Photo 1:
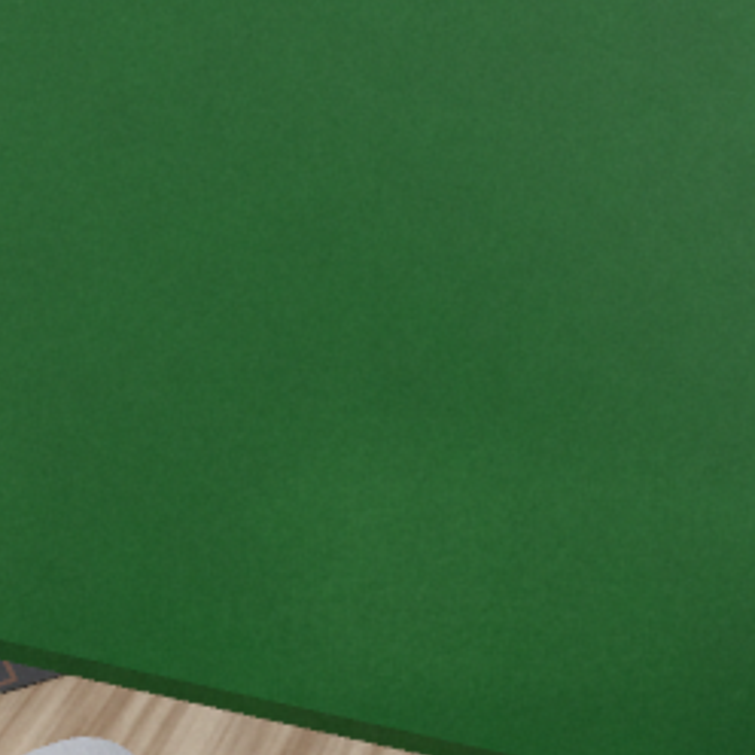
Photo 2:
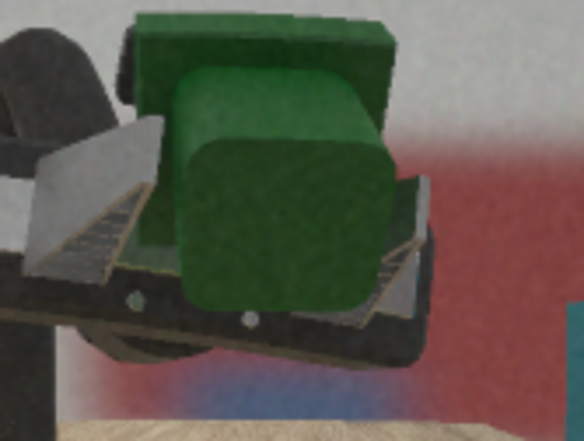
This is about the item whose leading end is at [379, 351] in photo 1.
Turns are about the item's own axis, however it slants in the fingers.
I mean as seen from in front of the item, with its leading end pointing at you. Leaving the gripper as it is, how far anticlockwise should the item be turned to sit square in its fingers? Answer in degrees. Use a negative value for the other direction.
-12
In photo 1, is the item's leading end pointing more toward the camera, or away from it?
Away
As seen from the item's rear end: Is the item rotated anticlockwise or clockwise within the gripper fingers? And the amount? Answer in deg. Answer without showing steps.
Clockwise, 12°
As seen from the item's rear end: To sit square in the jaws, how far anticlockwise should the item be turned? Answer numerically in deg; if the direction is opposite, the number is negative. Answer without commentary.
+12
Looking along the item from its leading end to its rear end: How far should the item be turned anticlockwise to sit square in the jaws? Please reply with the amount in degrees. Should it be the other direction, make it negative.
-12
